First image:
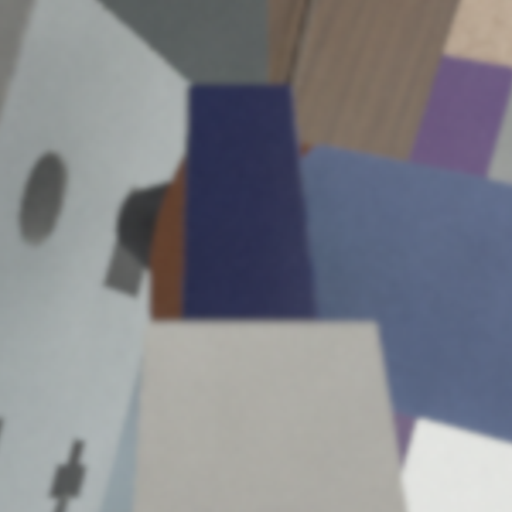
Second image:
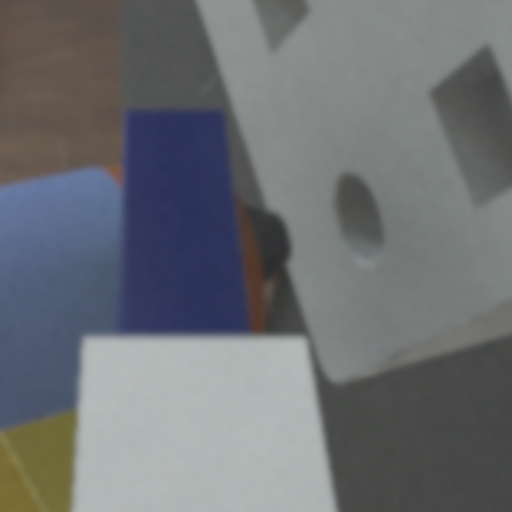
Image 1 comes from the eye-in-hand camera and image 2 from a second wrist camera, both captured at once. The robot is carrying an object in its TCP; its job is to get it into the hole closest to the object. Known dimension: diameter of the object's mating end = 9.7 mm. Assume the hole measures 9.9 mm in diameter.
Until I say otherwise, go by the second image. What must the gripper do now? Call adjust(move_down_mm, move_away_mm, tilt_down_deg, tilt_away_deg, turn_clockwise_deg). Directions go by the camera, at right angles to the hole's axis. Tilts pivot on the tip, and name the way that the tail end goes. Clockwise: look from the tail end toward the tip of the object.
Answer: adjust(0.0, 0.0, 0, 0, 0)

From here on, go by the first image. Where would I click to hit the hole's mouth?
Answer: [44, 197]

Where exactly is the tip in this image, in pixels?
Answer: [127, 217]

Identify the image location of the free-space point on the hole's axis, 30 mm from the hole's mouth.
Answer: [316, 263]

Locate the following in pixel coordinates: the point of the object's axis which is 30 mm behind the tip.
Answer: [412, 287]

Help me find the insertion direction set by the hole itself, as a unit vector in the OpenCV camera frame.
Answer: [-0.92, -0.16, 0.35]

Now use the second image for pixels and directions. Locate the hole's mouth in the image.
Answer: [357, 218]

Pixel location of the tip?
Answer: [279, 237]

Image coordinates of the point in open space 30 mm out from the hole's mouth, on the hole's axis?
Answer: [100, 281]

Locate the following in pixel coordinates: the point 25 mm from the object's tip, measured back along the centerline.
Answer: [57, 291]

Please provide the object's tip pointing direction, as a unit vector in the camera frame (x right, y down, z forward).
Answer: [0.92, -0.16, 0.35]

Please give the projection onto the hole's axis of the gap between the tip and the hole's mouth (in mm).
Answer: 9.6 mm

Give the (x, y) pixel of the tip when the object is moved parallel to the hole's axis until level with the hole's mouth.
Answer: [357, 218]

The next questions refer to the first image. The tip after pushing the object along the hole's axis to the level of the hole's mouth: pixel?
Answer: [44, 197]

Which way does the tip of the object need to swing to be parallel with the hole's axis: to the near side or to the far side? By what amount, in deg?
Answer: 0.0°
